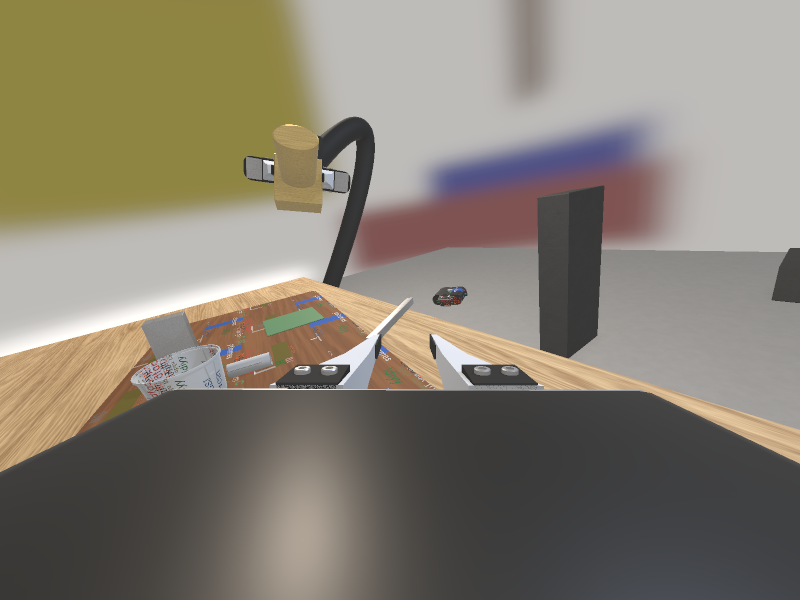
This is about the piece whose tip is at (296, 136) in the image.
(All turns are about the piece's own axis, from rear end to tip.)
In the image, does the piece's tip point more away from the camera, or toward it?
toward
